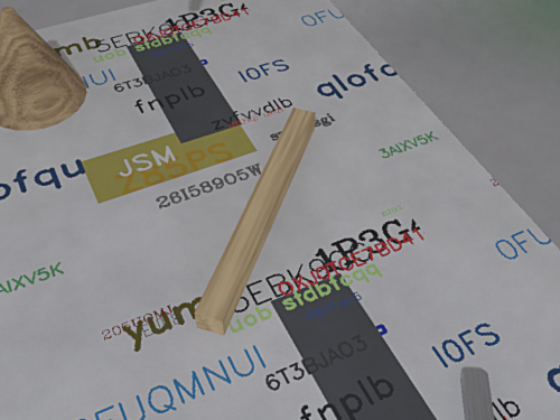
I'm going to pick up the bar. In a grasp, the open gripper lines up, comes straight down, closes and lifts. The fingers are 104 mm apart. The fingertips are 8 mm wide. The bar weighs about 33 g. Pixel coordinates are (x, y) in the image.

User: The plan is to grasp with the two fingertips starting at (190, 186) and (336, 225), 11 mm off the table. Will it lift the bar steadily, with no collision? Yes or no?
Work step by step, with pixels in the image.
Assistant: Way in: clear.
The fingers overlap it by 6 mm from their tips.
Width at the pads: 16 mm
Once gripped, the pads press on it head-on.
Weight: about 33 g
Center of mass: (262, 208), 0 mm horizontally from the middle of where it's gripped
The pads can hold that.
Answer: Yes
